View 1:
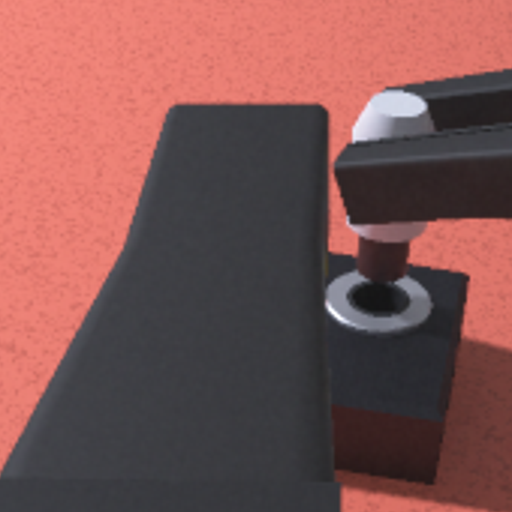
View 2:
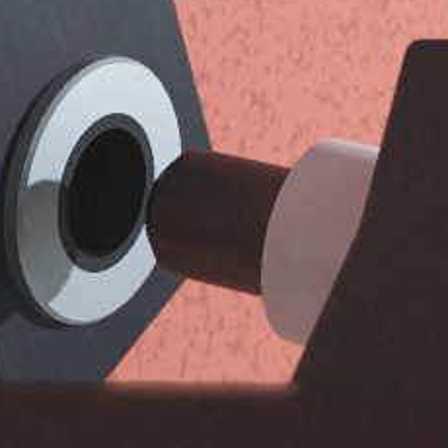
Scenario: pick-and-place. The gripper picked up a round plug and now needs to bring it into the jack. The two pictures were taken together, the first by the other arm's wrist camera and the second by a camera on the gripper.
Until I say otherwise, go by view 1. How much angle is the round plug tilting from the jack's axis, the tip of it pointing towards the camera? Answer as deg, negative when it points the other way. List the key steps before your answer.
Tip at [381, 274]
30 mm back along its center line: [393, 154]
If it were straight, that would be at [393, 154]
The difference has a component of 0.1 px farther from the camera
At about 2.37 px/mm, that's 0.1 / 2.37 = 0.0 mm
Its tail end leans asin(0.0 / 30) = 0° that way
Final answer: 0
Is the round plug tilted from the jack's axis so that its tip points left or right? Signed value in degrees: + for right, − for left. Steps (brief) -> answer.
Tip at [381, 274]
30 mm back along its center line: [393, 154]
If it were straight, that would be at [393, 154]
The difference has a component of 0.2 px left
At about 4.89 px/mm, that's 0.2 / 4.89 = 0.0 mm
Its tail end leans asin(0.0 / 30) = 0° that way
Final answer: 0
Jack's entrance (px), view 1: [378, 298]
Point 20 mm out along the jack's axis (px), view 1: [386, 221]
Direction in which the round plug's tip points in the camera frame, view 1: [-0.05, 0.76, 0.65]
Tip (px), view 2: [170, 208]
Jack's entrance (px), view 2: [107, 193]
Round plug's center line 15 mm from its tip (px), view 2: [326, 244]
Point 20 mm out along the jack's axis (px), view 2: [311, 240]
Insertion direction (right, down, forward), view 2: [-0.92, -0.22, 0.31]
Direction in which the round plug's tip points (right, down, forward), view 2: [-0.92, -0.22, 0.31]
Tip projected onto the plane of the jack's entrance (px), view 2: [107, 193]
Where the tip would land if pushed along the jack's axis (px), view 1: [378, 298]
